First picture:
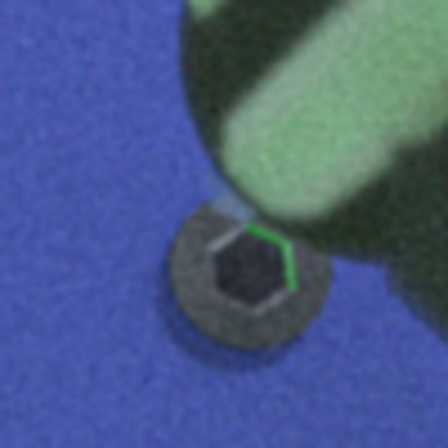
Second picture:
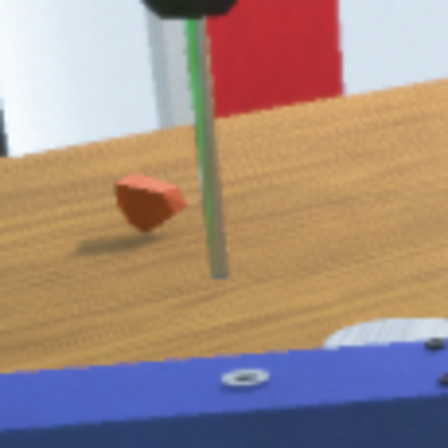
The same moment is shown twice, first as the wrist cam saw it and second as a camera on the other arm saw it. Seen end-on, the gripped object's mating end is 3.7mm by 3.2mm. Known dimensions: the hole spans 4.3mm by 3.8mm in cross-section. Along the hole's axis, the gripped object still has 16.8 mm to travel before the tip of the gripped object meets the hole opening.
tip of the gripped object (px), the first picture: x=240, y=186
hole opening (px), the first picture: x=251, y=268
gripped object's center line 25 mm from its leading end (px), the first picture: x=321, y=117
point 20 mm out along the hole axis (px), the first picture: x=309, y=228
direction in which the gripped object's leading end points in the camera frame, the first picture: [0.09, 0.15, 0.98]
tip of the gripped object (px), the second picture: x=220, y=276
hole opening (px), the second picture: x=245, y=377
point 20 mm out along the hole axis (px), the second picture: x=233, y=260
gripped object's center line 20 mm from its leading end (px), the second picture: x=207, y=153
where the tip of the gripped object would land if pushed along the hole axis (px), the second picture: x=230, y=373
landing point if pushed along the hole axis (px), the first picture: x=196, y=223

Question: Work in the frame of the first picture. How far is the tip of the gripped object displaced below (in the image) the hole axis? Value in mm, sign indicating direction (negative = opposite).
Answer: -2.4

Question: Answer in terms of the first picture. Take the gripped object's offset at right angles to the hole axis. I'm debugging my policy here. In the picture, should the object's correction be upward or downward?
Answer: Downward

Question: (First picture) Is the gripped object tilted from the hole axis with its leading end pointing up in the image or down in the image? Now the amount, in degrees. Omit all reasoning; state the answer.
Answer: 0.2° down

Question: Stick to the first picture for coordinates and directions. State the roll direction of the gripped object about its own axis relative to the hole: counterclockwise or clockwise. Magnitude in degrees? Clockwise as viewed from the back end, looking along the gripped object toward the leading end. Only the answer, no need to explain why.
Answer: 0.0°
